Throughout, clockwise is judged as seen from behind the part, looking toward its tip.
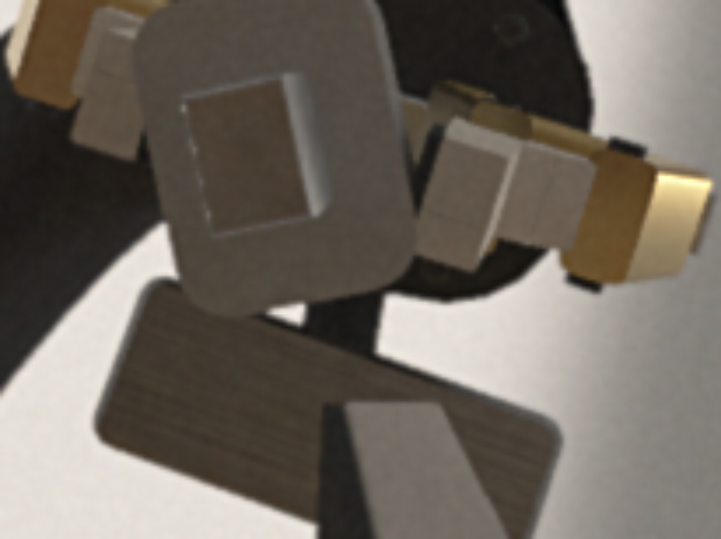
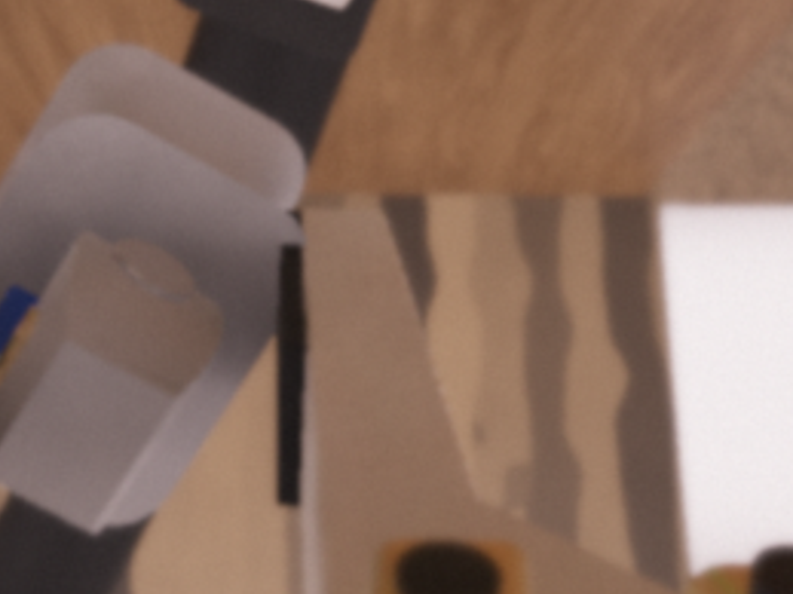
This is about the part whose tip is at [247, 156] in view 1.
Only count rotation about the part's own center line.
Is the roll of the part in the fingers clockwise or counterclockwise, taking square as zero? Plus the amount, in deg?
clockwise, 30 degrees

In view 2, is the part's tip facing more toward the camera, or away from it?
away
